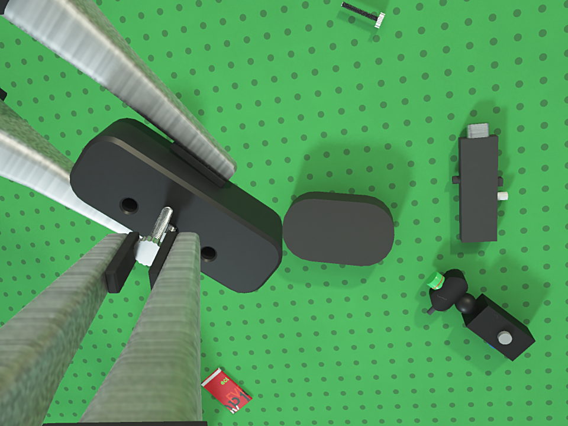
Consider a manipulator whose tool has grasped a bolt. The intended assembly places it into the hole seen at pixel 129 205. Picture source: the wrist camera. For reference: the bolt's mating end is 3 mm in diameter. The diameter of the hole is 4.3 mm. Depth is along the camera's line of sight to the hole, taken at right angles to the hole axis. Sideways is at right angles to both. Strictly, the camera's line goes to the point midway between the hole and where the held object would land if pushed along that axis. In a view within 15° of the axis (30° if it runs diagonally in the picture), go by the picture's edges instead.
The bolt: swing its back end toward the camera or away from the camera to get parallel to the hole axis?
toward
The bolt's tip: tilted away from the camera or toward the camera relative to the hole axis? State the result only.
toward
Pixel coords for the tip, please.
(167, 211)
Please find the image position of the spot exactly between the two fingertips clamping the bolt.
(154, 240)
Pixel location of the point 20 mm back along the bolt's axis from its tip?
(149, 250)
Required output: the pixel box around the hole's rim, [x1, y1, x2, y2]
[121, 198, 136, 212]
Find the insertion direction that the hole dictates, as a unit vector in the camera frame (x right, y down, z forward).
[-0.01, -0.42, 0.91]
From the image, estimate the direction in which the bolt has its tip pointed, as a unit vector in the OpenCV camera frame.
[0.01, -0.47, 0.88]
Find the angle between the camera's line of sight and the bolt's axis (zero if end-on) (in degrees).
31 degrees
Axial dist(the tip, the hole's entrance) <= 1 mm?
yes
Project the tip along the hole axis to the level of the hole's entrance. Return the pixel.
(167, 211)
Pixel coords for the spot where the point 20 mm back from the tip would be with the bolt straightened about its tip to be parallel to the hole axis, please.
(150, 246)
